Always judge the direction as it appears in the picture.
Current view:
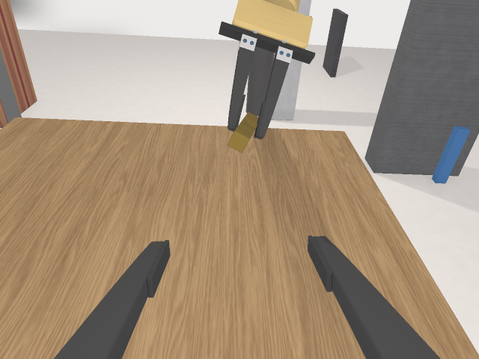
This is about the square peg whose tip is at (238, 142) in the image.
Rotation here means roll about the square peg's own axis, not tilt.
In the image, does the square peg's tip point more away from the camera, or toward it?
toward
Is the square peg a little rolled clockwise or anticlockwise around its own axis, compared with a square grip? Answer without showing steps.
clockwise
